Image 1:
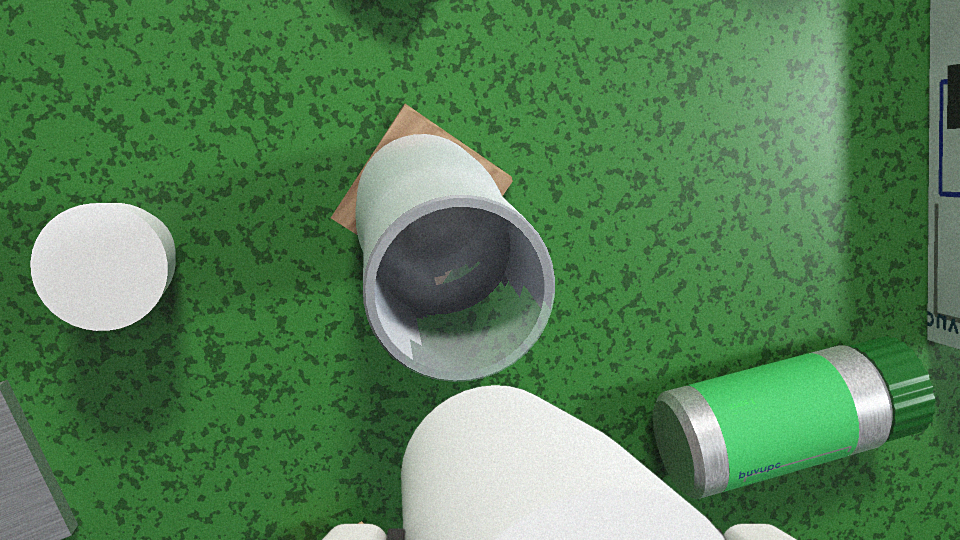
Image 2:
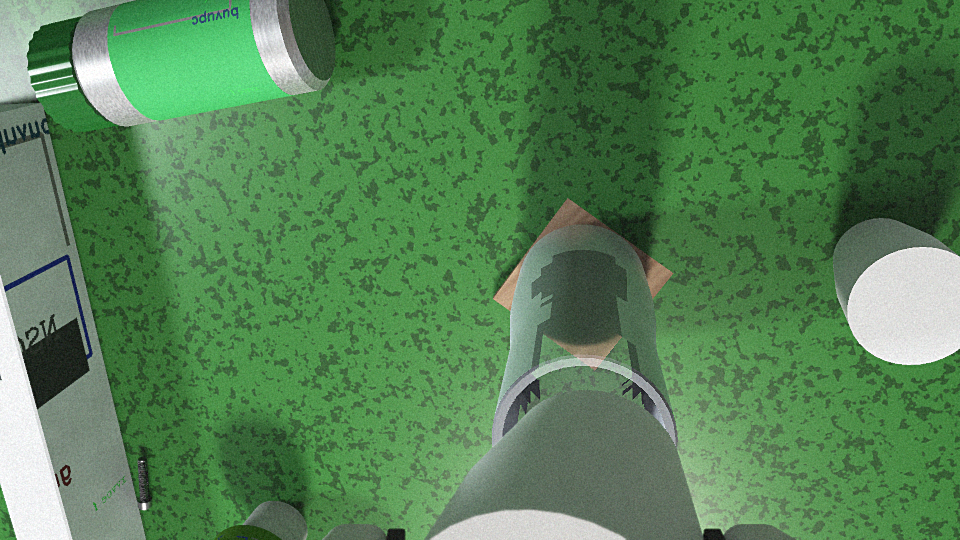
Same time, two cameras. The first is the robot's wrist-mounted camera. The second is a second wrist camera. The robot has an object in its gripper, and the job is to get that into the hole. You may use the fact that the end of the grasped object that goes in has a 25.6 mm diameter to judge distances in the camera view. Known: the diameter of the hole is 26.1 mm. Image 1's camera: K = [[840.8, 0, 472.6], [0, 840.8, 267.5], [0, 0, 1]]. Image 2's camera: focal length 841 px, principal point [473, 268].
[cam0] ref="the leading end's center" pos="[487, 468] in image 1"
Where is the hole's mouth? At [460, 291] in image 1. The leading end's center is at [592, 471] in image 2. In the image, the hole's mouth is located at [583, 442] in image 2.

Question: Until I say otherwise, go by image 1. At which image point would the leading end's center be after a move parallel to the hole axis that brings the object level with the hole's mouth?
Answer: [457, 369]
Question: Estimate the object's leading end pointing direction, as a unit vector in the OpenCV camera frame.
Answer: [-0.25, -0.21, 0.94]
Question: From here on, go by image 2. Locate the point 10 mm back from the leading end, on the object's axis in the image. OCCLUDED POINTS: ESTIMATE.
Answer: [580, 516]
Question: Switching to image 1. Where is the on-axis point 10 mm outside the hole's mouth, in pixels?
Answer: [468, 309]
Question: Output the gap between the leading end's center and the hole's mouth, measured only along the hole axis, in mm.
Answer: 33.6 mm
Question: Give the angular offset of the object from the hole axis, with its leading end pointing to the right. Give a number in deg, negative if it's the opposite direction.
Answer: -8
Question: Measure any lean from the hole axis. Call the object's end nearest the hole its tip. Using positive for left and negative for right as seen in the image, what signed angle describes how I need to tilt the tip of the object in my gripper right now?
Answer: -8°
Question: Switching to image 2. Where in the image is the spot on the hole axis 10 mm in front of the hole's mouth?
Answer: [583, 472]
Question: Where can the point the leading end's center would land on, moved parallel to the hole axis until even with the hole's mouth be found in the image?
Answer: [589, 368]
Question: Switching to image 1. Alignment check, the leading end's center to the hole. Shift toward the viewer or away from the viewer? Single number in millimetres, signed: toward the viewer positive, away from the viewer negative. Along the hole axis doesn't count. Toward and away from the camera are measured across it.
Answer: 11.9
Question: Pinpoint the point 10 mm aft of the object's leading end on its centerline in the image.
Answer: [512, 509]
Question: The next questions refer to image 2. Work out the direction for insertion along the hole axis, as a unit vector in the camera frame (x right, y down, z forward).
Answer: [0.12, -0.25, 0.96]
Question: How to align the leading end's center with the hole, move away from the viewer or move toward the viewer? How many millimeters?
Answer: Away, 12.6 mm
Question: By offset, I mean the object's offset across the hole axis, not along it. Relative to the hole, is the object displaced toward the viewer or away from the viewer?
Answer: Toward the viewer
